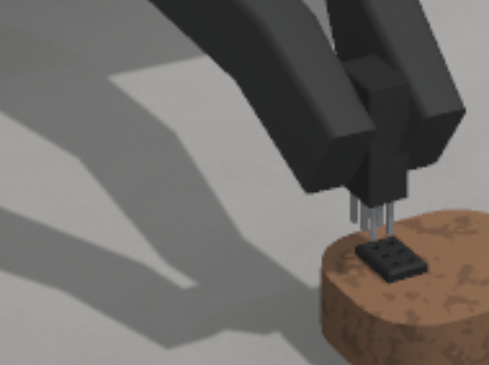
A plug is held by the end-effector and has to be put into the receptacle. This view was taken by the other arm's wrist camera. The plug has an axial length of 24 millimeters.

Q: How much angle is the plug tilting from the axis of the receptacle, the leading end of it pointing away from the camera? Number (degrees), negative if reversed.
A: 1

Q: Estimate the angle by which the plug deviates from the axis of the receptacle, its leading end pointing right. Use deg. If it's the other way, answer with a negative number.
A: 1

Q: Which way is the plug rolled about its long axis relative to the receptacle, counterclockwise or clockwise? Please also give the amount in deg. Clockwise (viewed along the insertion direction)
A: Hard to tell from this view: probably between 6 degrees clockwise and 22 degrees counterclockwise. A closer look or another angle would help.

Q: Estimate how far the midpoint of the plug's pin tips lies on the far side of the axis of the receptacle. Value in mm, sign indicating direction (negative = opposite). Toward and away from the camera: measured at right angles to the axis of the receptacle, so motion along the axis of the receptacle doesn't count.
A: -1
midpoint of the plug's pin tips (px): (371, 227)
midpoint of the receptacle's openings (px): (392, 252)
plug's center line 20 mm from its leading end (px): (372, 96)
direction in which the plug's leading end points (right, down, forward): [-0.05, 0.81, 0.58]
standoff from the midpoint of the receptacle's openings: 4 mm
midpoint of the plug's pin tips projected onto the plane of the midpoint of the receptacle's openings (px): (371, 255)
